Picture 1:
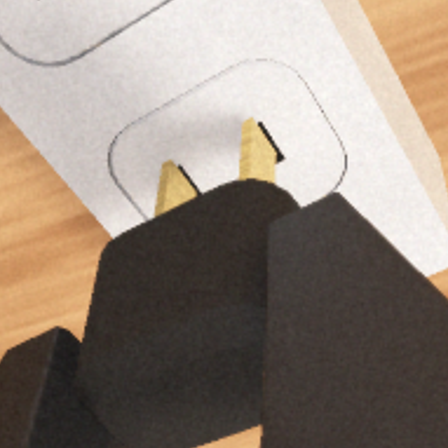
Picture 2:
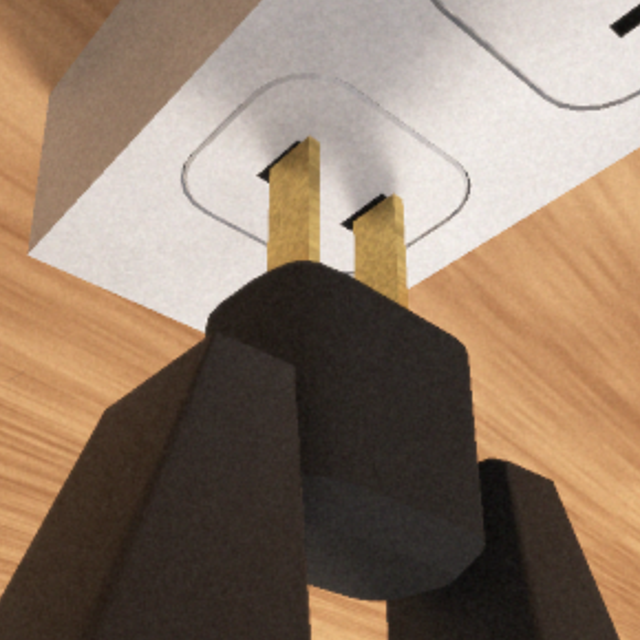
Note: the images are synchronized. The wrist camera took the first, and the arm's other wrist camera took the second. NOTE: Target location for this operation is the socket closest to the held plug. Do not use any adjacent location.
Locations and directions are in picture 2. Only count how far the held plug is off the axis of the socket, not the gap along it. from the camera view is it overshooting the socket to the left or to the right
to the right

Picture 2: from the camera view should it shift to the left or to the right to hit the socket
to the left

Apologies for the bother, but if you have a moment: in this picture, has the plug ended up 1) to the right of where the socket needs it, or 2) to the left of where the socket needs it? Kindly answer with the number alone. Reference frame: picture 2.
1

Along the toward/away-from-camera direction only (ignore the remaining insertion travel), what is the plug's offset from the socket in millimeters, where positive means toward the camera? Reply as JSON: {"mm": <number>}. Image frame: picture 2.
{"mm": 1.4}

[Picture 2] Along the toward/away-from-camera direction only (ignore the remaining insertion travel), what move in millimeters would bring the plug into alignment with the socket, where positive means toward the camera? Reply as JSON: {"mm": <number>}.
{"mm": -1.4}

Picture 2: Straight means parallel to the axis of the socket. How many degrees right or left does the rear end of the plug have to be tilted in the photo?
1.6° right.
